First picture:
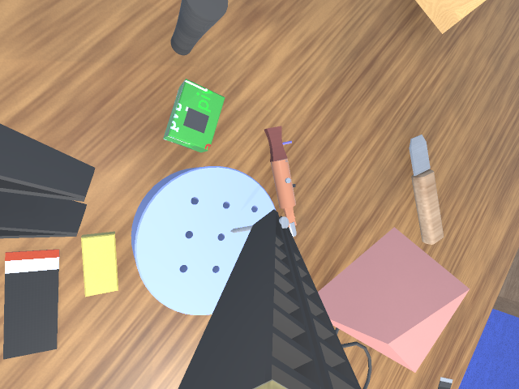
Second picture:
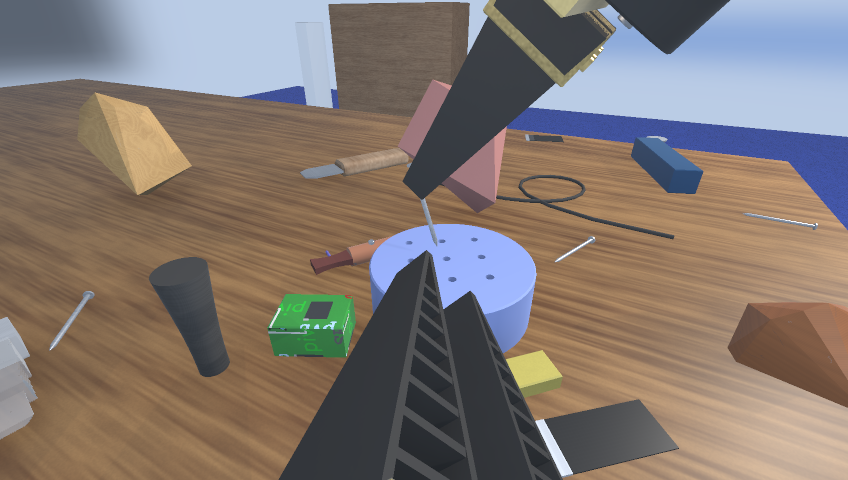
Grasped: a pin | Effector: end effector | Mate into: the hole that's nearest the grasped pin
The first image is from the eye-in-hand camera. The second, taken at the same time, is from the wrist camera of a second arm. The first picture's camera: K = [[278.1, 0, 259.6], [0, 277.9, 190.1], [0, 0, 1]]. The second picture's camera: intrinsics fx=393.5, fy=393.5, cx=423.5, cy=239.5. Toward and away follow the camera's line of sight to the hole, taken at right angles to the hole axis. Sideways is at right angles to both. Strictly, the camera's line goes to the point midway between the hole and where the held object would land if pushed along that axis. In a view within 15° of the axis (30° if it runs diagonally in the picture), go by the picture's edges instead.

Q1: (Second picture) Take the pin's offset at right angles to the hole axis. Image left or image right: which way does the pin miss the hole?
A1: Image left
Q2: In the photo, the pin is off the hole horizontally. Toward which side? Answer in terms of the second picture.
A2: The left side
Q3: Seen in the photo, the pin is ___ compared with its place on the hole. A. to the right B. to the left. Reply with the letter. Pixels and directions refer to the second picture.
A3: B
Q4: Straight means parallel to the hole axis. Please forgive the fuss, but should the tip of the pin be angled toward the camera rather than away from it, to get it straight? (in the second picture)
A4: No
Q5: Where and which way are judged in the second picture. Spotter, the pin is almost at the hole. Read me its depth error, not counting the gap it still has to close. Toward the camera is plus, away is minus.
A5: -1.7 mm
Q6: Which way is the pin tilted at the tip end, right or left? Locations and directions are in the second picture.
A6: Right
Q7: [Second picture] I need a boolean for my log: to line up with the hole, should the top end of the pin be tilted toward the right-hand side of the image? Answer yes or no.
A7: yes
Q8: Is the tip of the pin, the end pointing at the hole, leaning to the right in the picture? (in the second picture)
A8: Yes
